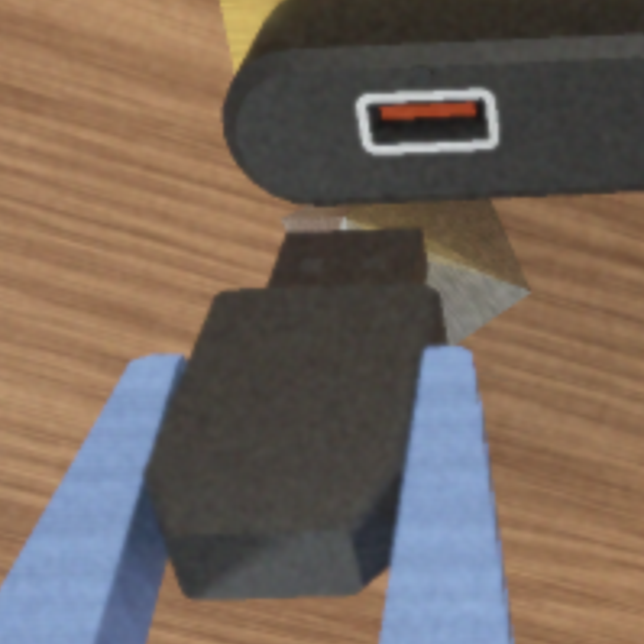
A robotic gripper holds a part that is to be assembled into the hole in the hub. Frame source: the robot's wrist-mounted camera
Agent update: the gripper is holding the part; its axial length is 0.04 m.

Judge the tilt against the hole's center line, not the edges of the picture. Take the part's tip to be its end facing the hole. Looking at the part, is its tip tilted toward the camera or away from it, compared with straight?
toward
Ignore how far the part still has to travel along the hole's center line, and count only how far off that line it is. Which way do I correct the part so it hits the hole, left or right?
right
